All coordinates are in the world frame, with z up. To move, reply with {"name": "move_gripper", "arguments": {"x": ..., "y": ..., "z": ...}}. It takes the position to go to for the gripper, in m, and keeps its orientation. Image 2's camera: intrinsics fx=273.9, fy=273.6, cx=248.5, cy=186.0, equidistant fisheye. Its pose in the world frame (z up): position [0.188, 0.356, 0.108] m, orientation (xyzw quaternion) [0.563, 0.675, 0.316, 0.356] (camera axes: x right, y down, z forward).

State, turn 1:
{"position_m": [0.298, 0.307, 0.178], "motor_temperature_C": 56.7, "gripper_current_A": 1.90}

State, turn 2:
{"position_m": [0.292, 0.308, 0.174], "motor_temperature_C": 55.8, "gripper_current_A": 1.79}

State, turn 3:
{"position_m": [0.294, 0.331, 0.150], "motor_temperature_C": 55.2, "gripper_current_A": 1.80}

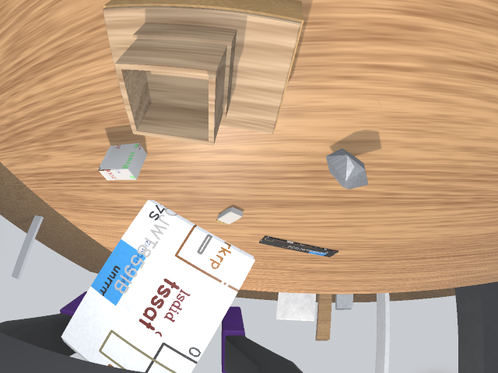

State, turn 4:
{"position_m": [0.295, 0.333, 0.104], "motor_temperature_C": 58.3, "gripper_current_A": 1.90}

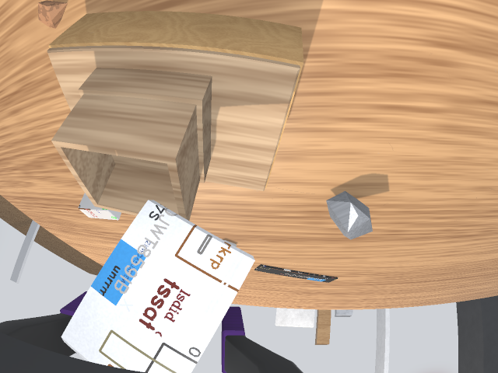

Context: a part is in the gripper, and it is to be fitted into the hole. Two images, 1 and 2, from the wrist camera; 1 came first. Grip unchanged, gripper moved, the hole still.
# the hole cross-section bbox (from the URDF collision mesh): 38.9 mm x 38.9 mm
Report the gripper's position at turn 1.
[0.298, 0.307, 0.178]
